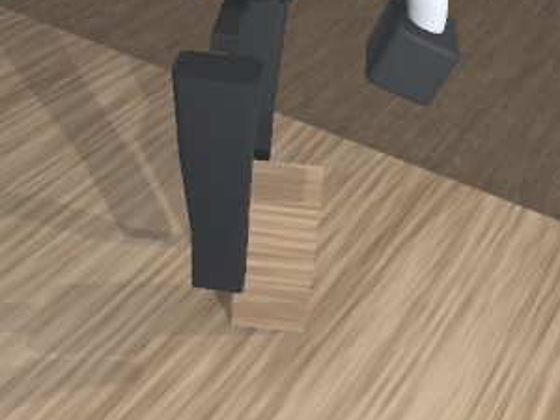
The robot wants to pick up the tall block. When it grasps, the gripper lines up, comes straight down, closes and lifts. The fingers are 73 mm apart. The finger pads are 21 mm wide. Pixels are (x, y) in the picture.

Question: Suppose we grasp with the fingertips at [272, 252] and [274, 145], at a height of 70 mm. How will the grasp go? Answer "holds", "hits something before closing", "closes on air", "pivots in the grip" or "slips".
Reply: holds
